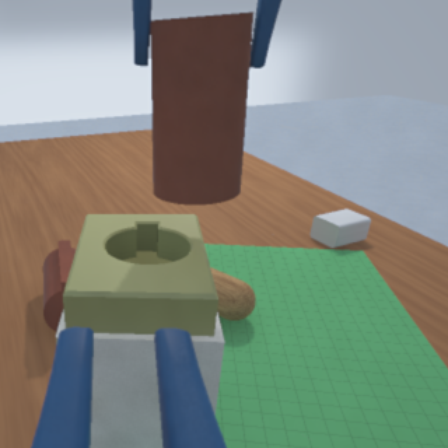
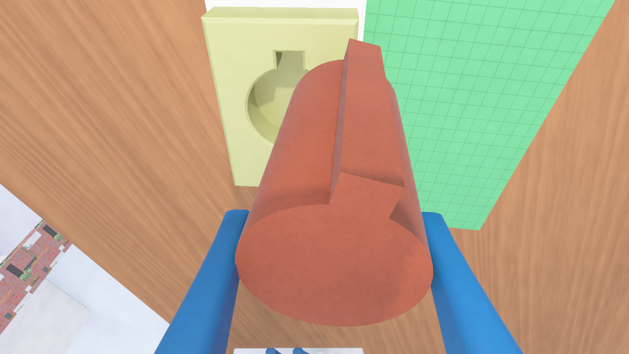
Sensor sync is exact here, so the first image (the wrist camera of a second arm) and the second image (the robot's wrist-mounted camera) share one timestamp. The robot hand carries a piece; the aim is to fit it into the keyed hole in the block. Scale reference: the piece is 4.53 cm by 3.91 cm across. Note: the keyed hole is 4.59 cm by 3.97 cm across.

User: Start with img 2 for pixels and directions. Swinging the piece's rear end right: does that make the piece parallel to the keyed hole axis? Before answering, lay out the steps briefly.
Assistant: Tip at [343, 113]
50 mm back along its center line: [336, 208]
If it were straight, that would be at [345, 211]
The difference has a component of 9.4 px left
At about 4.04 px/mm, that's 9.4 / 4.04 = 2.3 mm
Its rear end leans asin(2.3 / 50) = 3° that way, so its tip points right
Answer: Yes

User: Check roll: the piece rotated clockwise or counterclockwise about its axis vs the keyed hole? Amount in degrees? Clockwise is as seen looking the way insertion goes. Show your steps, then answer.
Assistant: Across its tip, its midline runs from [291, 100] to [393, 126]
Matched to the keyed hole, that would run from [290, 110] to [396, 115]
So it's rolled about 12° clockwise
Answer: Clockwise, 12 degrees

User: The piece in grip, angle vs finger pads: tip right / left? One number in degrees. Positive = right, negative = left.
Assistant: 5

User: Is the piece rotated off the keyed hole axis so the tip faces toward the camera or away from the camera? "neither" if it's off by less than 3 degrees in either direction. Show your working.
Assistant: Tip at [343, 113]
50 mm back along its center line: [336, 208]
If it were straight, that would be at [345, 211]
The difference has a component of 1.8 px toward the camera
At about 2.92 px/mm, that's 1.8 / 2.92 = 0.6 mm
Its rear end leans asin(0.6 / 50) = 1° that way, so its tip points away from the camera
Answer: neither

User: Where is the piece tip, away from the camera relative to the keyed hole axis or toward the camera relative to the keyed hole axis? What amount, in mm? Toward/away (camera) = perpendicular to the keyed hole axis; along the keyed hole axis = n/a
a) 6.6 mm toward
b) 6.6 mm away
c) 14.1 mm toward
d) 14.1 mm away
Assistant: c

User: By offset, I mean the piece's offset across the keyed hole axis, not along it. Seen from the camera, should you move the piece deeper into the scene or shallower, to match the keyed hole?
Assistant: Deeper
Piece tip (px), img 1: [196, 190]
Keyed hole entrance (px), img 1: [147, 243]
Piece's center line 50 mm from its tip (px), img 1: [199, 71]
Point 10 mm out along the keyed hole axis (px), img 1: [148, 223]
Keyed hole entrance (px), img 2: [291, 113]
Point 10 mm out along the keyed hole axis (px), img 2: [289, 124]
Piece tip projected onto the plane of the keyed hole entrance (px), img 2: [342, 88]
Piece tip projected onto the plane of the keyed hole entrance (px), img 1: [192, 233]
